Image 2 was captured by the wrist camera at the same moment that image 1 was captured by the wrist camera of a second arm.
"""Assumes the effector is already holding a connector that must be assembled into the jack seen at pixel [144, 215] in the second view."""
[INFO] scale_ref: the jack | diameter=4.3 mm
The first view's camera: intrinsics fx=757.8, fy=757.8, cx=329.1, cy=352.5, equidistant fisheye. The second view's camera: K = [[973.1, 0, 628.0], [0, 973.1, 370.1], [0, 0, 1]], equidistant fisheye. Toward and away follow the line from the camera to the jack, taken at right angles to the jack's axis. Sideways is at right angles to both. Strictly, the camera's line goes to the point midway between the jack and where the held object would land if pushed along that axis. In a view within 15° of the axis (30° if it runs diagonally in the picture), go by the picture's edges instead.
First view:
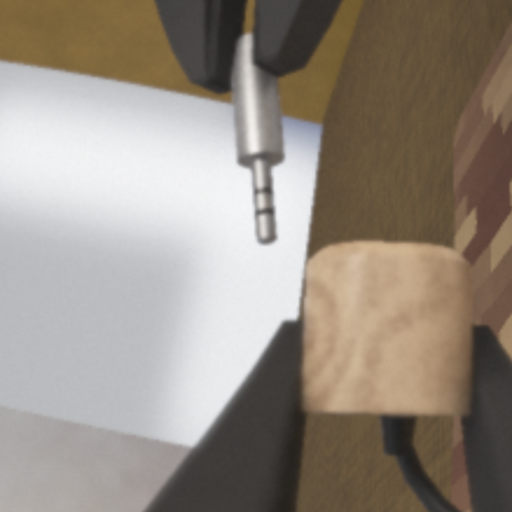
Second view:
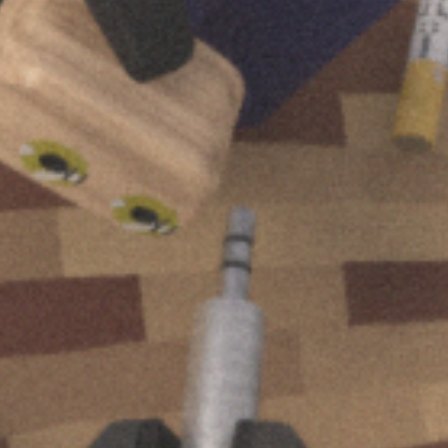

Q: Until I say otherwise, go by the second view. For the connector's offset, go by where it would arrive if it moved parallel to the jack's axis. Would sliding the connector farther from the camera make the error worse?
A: No
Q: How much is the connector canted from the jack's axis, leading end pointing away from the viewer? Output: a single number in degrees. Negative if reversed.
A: 6
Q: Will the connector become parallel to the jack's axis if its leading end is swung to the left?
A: no
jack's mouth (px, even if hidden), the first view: [401, 286]
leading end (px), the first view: [267, 243]
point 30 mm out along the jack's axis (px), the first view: [403, 103]
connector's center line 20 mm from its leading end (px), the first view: [258, 127]
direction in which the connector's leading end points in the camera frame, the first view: [0.09, 0.99, -0.12]
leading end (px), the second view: [241, 213]
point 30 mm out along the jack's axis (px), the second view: [89, 429]
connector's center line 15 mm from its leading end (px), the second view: [229, 325]
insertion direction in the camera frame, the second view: [0.00, -0.90, 0.44]
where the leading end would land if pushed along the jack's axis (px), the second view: [254, 165]
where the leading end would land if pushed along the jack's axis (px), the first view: [265, 286]
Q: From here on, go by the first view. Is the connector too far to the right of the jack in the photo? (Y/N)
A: N
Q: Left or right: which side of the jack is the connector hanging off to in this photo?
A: left
